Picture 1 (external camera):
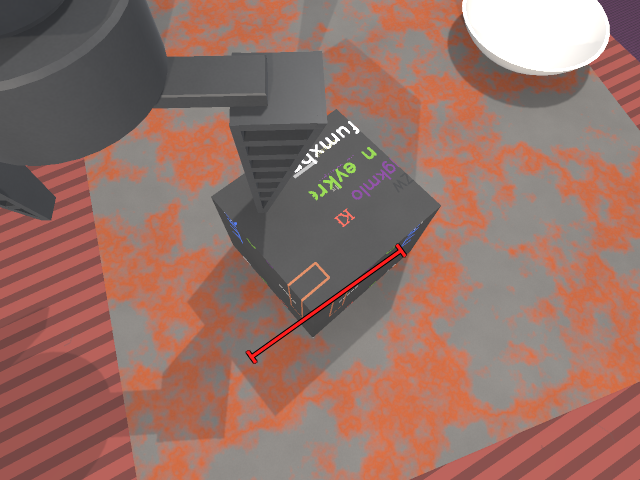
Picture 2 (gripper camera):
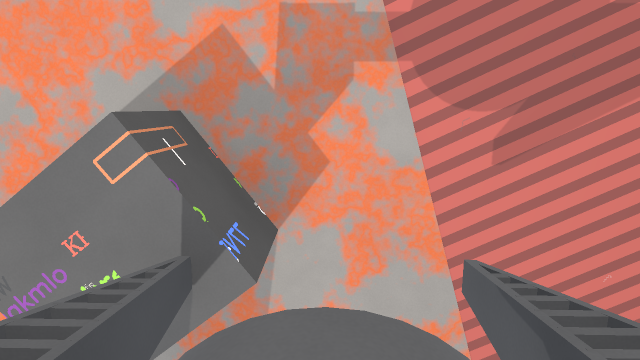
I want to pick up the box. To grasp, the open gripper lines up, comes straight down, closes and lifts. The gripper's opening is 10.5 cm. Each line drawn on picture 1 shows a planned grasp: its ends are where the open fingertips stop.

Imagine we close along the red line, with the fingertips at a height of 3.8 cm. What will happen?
A finger hits the box on the way in.
